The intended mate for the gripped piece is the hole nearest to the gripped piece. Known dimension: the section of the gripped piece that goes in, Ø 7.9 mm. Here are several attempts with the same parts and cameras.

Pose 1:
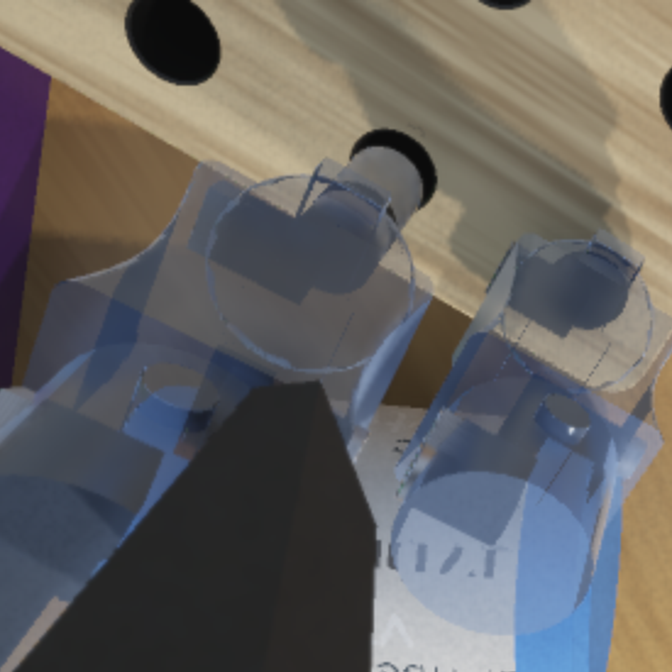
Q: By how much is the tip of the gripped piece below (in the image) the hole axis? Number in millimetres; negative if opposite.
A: -2
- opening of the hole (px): (393, 172)
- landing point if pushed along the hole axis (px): (411, 150)
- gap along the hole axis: 11 mm

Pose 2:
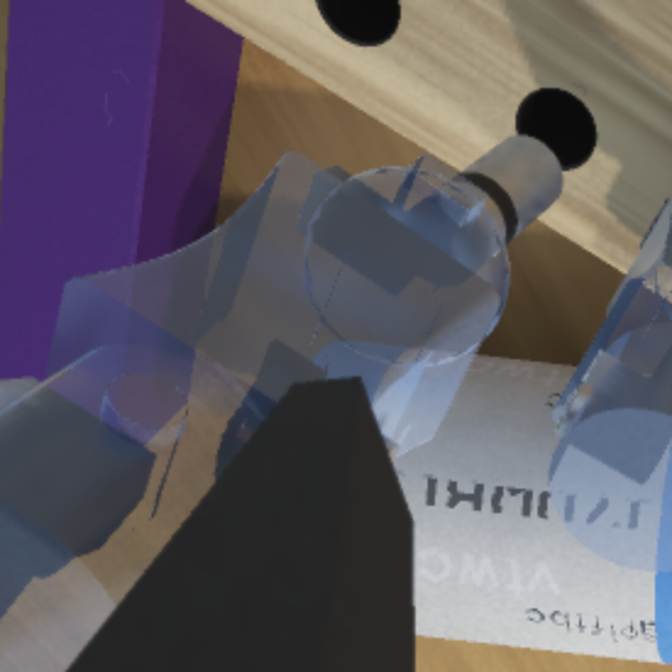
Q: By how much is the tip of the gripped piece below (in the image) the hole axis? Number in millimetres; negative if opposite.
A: -2
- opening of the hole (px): (556, 129)
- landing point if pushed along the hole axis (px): (576, 114)
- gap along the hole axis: 21 mm

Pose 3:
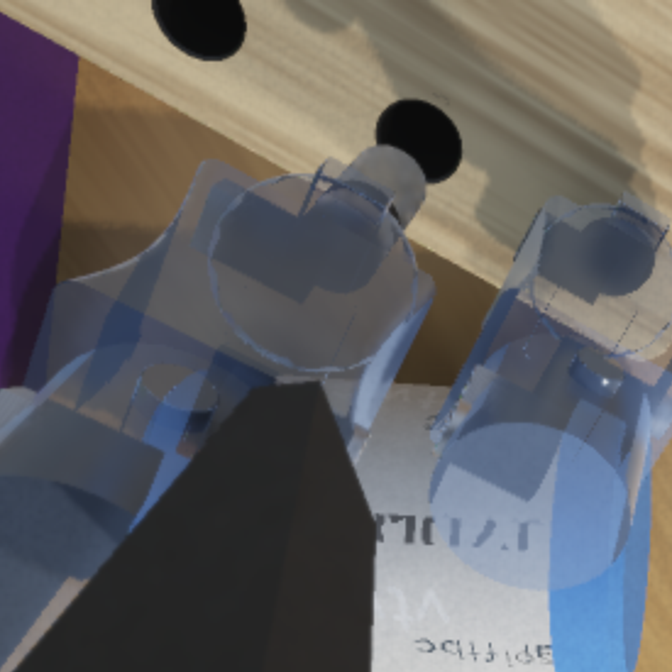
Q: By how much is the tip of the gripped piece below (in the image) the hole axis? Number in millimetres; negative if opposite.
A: 0
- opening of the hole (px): (419, 142)
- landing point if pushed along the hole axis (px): (420, 143)
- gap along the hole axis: 13 mm
